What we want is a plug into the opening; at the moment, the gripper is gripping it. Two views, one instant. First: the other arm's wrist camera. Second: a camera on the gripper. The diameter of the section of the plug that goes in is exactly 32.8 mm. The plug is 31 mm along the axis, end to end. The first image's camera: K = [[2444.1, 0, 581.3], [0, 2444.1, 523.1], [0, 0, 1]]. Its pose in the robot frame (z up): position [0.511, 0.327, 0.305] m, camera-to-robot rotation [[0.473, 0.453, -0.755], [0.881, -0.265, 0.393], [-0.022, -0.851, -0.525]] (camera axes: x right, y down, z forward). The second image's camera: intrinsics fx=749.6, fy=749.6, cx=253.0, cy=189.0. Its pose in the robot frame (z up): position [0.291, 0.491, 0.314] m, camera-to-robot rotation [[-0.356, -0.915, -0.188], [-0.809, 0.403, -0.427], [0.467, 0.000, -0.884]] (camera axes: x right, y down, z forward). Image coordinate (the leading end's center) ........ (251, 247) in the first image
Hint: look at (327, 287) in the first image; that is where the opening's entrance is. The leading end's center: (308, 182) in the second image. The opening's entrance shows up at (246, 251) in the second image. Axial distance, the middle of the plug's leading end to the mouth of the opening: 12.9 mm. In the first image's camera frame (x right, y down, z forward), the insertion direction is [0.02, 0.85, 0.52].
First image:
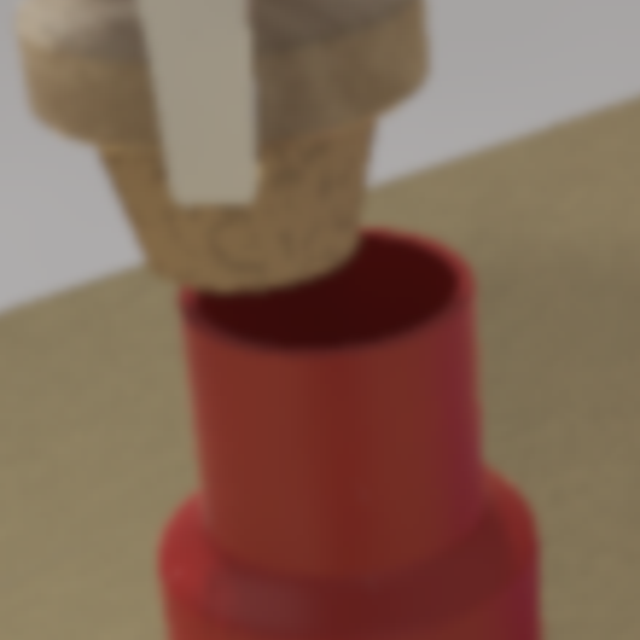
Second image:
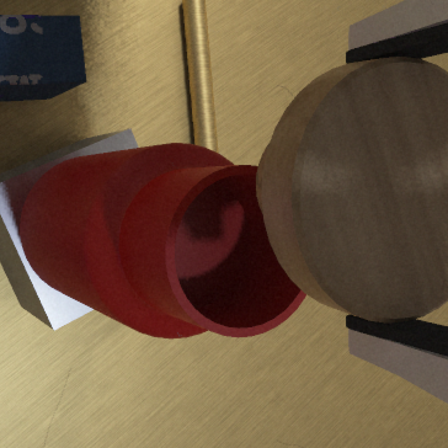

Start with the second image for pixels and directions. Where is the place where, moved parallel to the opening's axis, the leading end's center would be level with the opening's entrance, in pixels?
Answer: (277, 182)

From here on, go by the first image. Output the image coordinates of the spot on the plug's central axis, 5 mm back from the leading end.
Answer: (246, 208)

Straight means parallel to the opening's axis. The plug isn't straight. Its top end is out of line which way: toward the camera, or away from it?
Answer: away

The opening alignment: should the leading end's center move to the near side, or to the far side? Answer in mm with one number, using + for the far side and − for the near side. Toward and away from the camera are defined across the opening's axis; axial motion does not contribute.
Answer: 14

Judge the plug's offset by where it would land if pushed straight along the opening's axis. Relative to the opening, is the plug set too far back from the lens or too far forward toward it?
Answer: Too far forward toward the lens, 14 mm.

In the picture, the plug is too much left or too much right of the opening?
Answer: Too much left

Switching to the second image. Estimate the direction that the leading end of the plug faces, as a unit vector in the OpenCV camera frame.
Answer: [-0.49, -0.06, 0.87]

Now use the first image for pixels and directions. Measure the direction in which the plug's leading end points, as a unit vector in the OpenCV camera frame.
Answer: [0.05, 0.88, 0.48]

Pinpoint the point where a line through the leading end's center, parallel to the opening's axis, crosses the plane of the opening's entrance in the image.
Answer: (261, 345)

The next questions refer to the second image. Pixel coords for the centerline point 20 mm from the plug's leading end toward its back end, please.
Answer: (368, 187)

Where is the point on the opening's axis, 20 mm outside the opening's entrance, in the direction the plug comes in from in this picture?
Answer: (293, 258)

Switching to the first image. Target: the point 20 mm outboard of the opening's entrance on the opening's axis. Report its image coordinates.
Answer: (314, 139)

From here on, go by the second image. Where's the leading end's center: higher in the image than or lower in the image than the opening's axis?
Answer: higher

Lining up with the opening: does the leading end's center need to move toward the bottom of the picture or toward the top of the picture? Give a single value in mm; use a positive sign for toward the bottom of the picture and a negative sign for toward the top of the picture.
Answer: 15
